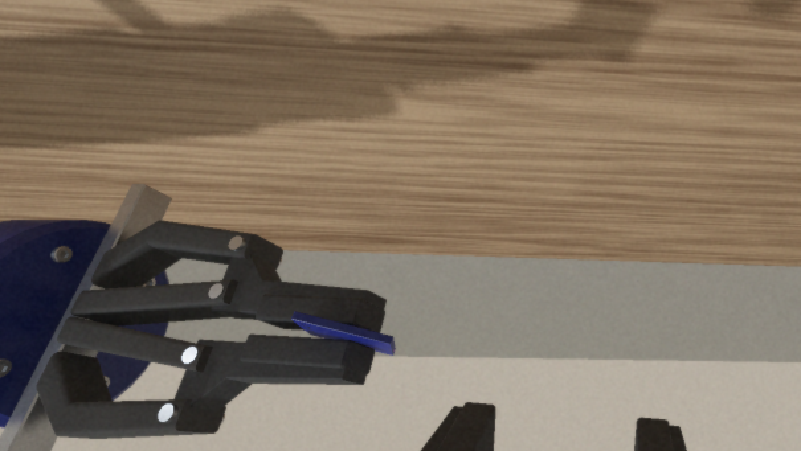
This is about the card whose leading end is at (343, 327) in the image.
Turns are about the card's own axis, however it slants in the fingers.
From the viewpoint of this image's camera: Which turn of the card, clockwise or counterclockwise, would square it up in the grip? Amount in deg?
Counterclockwise, 6°

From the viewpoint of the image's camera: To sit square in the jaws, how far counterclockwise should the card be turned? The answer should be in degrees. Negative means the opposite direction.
6
